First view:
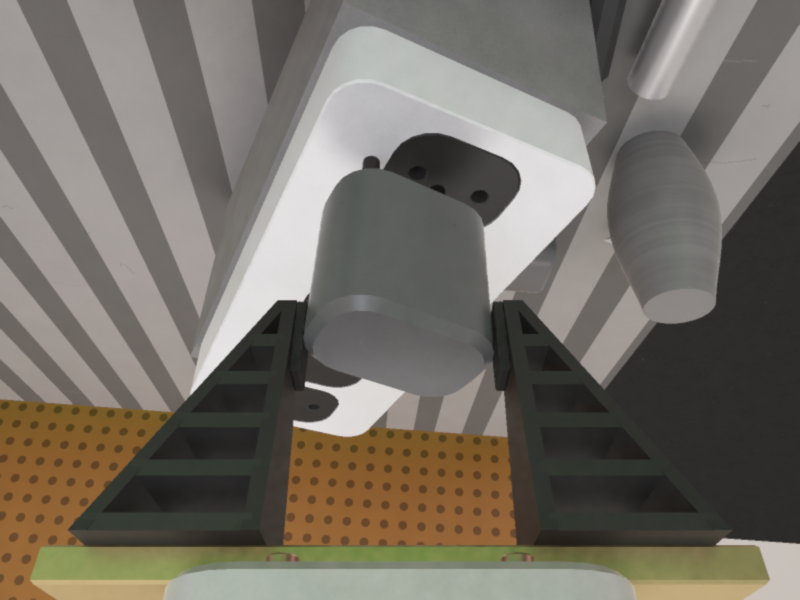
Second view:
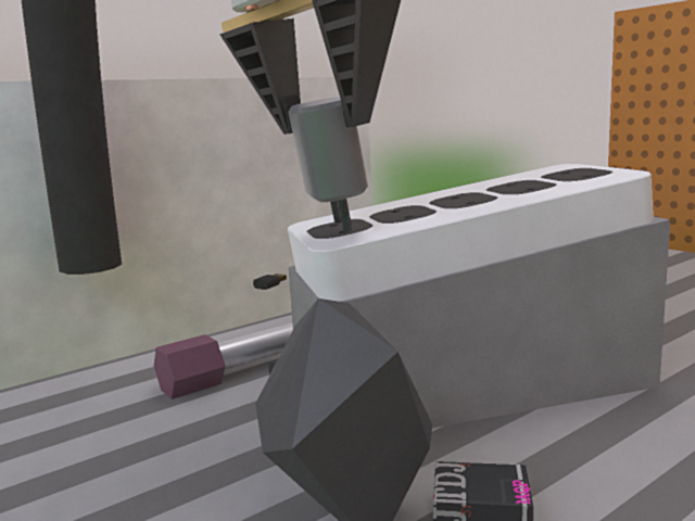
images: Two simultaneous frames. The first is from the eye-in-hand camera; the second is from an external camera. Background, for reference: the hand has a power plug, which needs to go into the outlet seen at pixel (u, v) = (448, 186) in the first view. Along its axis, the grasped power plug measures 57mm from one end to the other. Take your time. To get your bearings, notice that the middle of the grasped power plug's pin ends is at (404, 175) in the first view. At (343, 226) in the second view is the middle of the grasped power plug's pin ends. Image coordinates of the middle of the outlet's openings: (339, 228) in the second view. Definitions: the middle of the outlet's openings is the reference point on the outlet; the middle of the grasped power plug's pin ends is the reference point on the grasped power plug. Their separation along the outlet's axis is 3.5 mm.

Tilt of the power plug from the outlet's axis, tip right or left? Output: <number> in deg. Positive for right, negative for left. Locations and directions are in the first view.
1
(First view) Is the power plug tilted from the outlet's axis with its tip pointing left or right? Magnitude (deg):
Right, 1°
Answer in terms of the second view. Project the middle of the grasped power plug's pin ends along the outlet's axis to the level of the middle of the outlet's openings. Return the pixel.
(344, 233)
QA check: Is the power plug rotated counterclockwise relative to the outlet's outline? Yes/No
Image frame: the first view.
No
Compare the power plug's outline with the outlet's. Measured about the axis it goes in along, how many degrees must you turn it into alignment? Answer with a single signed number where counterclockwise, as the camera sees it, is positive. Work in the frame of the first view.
+2 degrees
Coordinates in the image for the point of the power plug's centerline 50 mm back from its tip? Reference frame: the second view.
(321, 118)
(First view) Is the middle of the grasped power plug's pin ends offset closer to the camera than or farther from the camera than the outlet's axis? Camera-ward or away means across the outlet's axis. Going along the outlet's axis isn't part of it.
Closer
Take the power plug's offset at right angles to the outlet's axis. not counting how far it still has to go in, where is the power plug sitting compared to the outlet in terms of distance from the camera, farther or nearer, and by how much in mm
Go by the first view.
nearer, 7 mm
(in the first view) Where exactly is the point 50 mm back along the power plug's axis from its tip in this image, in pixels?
(399, 330)
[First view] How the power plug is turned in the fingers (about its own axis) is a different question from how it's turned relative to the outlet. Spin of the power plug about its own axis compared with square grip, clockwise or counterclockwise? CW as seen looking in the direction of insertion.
Clockwise
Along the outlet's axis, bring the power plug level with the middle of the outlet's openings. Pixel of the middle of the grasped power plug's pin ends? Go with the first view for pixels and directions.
(404, 167)
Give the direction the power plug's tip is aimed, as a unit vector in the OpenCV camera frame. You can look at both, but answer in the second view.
[0.19, 0.94, 0.30]
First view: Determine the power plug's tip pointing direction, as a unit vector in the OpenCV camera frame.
[0.03, -0.76, 0.65]
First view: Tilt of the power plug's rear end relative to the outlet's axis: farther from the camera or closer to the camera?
Closer
